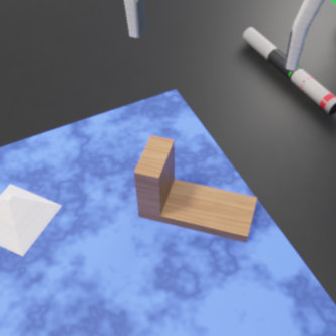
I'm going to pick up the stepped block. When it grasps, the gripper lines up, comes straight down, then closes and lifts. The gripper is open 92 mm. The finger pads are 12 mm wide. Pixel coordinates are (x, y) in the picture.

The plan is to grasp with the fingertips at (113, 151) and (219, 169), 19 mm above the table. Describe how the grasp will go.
The fingers miss it, and close on air.
